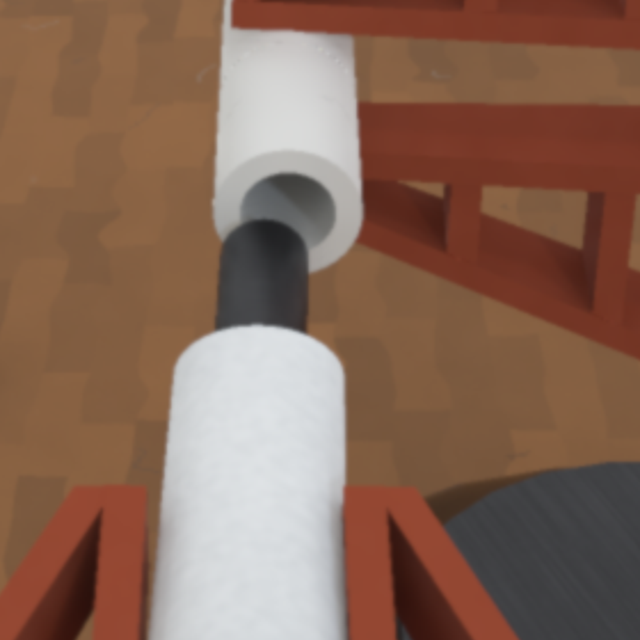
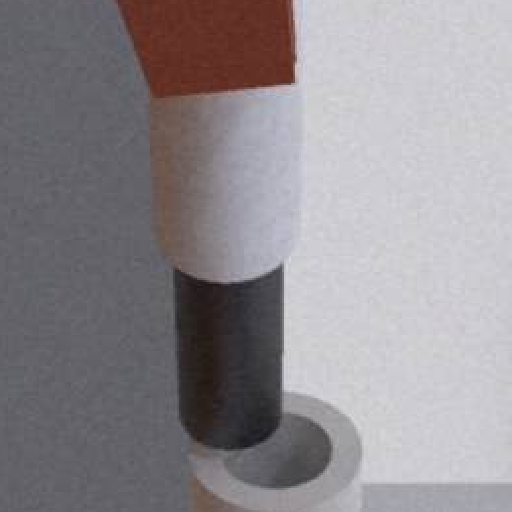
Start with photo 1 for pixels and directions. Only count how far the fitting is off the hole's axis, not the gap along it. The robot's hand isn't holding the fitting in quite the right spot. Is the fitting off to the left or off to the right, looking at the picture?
It's off to the left.
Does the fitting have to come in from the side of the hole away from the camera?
Yes
